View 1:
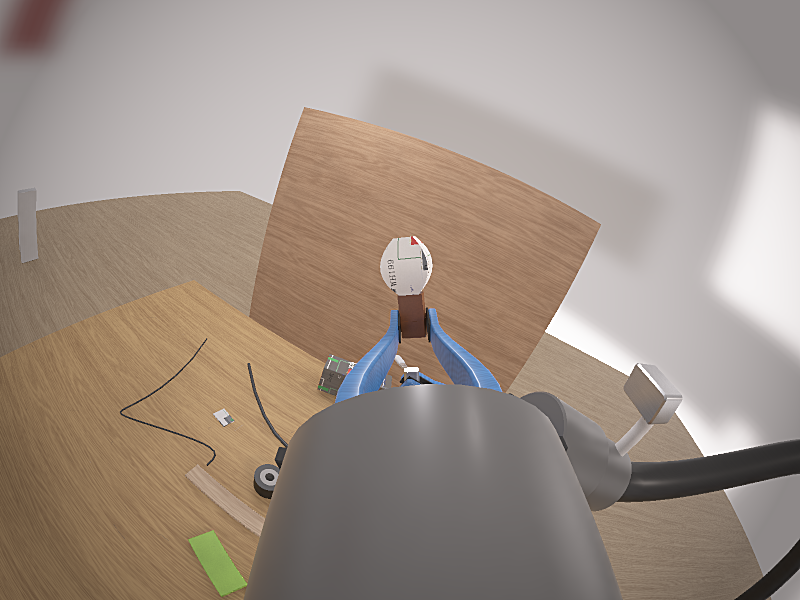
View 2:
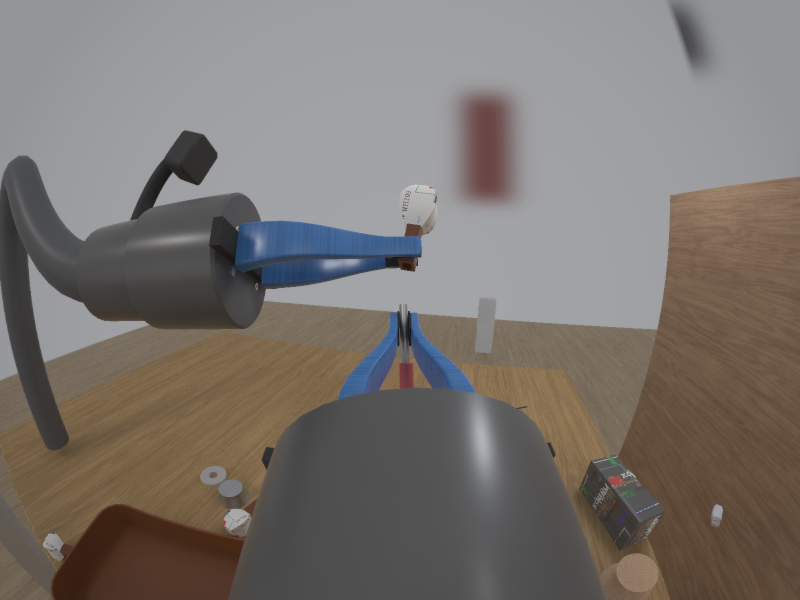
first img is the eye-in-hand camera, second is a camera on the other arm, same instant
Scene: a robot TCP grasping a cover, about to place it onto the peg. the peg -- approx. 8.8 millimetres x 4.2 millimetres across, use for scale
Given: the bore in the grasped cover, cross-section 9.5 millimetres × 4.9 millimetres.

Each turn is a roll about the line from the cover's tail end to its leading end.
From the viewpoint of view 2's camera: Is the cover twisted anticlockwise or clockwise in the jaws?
anticlockwise
